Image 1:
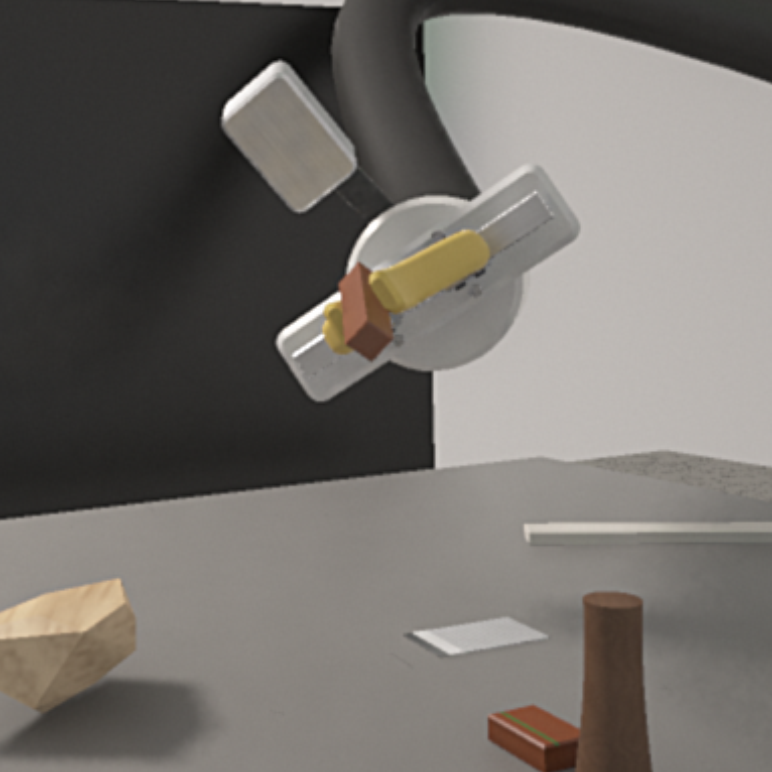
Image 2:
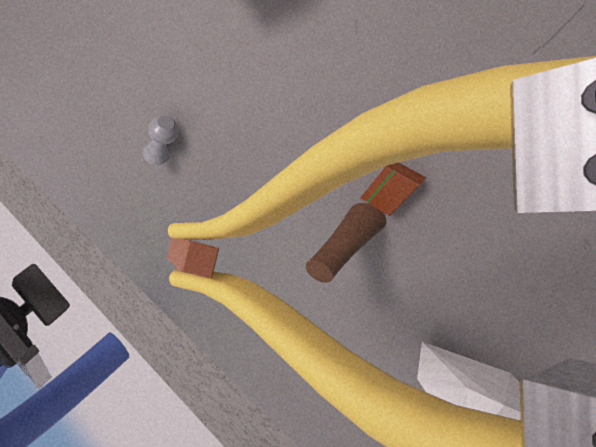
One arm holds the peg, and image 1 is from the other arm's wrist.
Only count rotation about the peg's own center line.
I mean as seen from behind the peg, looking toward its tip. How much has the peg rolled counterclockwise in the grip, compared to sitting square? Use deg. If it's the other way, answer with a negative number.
-15

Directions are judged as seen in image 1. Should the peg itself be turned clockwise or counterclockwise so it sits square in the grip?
Clockwise

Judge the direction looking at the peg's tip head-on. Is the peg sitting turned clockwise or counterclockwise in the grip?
Counterclockwise

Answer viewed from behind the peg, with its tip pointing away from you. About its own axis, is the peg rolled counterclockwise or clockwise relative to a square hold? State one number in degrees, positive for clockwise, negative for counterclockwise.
15
